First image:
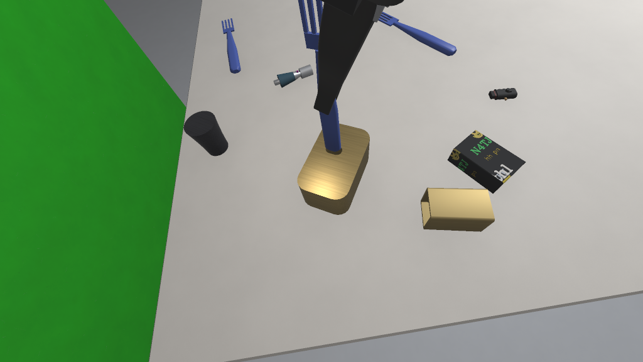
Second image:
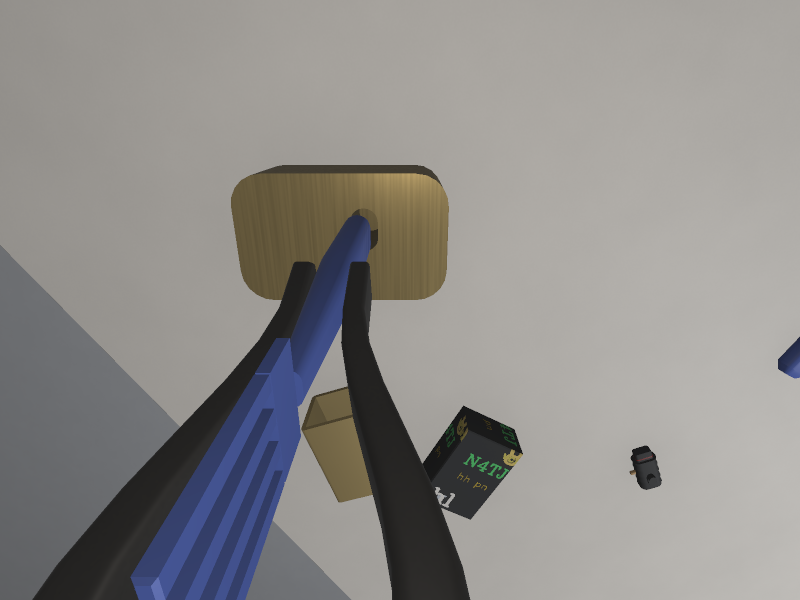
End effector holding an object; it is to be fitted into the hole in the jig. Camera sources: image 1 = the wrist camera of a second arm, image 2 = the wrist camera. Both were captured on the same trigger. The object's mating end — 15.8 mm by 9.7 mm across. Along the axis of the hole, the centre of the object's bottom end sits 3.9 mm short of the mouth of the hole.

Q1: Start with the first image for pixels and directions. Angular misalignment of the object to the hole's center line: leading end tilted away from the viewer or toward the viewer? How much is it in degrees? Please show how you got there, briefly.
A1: If it were straight, the object would be seen about 36° from end-on
It's seen about 36° from end-on
Its tail end leans 36 - 36 = 0°
=> 0 degrees

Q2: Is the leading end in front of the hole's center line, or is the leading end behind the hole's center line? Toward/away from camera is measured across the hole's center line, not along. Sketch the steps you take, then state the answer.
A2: The first image: leading end at (333,148), hole at (333,149)
The second image: leading end at (358,233), hole at (364,230)
Let g be the gap along the axis, d the offset away from the first image's camera, and s the offset to the right in the first image
s ≈ -0.4 mm
In the first image it looks 0.9 mm out along the axis: 0.59 g + 0.81 d = 0.9
In the second image it looks 2.1 mm out along the axis: 0.25 g - 0.76 d + 0.61 s = 2.1
Solving: g = 4.0 mm, d = -1.8 mm
=> in front

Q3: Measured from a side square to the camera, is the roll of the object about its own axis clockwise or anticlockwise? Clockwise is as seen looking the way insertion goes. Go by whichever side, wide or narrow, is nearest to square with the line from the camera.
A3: clockwise

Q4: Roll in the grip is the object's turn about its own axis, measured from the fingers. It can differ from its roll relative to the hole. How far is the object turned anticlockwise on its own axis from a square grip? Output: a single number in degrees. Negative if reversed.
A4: 0
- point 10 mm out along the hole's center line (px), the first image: (333,143)
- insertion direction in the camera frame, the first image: [0.11, 0.48, 0.87]
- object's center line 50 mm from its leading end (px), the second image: (339,276)
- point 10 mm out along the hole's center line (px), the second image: (361,236)
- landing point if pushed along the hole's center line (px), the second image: (359,231)
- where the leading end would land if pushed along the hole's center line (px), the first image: (333,151)
